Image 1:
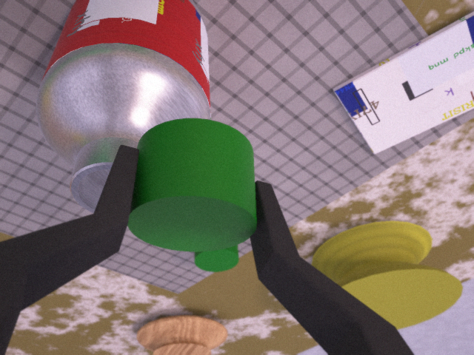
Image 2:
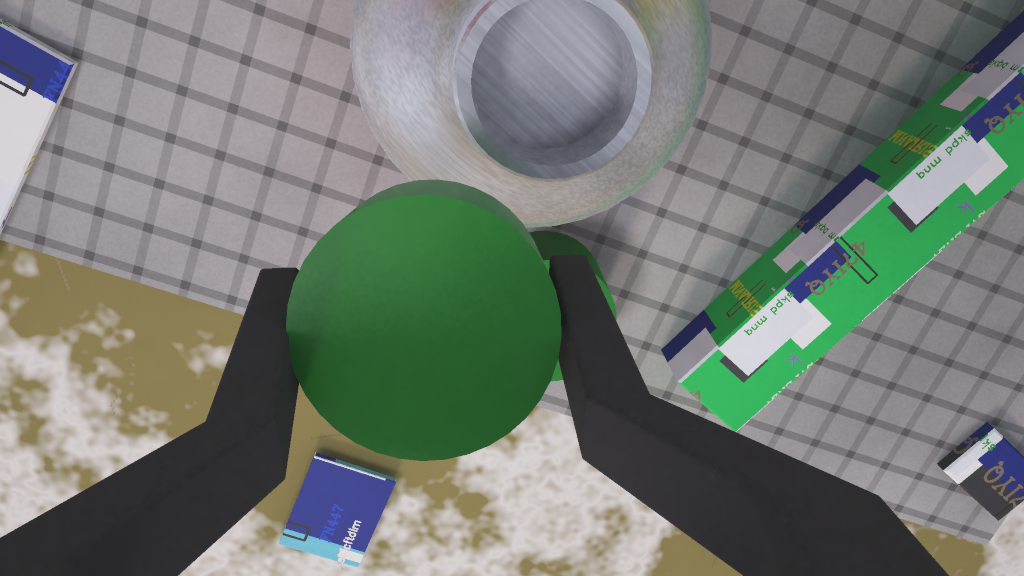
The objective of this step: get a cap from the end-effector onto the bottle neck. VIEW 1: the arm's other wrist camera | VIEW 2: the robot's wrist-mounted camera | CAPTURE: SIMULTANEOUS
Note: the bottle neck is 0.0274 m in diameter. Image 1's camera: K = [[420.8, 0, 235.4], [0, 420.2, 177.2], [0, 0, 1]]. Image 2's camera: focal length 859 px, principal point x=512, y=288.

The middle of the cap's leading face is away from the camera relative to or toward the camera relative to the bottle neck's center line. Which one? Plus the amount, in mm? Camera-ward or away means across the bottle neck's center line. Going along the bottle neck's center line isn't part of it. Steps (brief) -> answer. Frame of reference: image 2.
Image 2: leading end at x=433, y=292, bottle neck at x=554, y=83
Image 1: leading end at x=195, y=154, bottle neck at x=115, y=193
Let g be the gap along the axis, d the offset away from image 2's camera, and s the offset to the right in image 2
s ≈ -20.9 mm
In image 2 it looks 12.8 mm out along the axis: 0.18 g + 0.86 d + 0.47 s = 12.8
In image 1 it looks -13.8 mm out along the axis: 0.78 g - 0.63 d + 0.03 s = -13.8
Solving: g = 3.7 mm, d = 25.5 mm
Answer: Away, 25.5 mm
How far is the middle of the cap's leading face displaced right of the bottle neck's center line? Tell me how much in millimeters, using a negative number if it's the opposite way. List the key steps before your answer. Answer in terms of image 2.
Leading end at x=433, y=292, bottle neck at x=554, y=83
Gap along the axis ≈ 3.8 mm
Pushed straight on, it lands at x=434, y=282
Its miss has a component of 149.8 px left
Scale that way ≈ 7.16 px/mm
Offset = 149.8 / 7.16 = 20.9 mm
Answer: -20.9
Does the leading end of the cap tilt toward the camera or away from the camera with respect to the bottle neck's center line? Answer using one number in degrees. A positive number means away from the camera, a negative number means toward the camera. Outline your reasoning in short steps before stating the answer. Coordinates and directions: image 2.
Leading end at x=433, y=292
20 mm back along its center line: x=425, y=327
If it were straight, that would be at x=430, y=355
The difference has a component of 27.1 px toward the camera
At about 7.65 px/mm, that's 27.1 / 7.65 = 3.5 mm
Its tail end leans asin(3.5 / 20) = 10° that way, so its leading end points away from the camera
Answer: 10
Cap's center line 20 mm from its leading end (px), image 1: x=193, y=219
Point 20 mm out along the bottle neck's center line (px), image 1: x=106, y=248
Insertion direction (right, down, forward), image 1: [-0.06, -0.74, 0.66]
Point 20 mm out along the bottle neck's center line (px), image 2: x=574, y=110
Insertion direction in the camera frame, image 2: [-0.06, -0.37, 0.93]
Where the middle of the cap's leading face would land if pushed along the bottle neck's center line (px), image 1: x=195, y=145
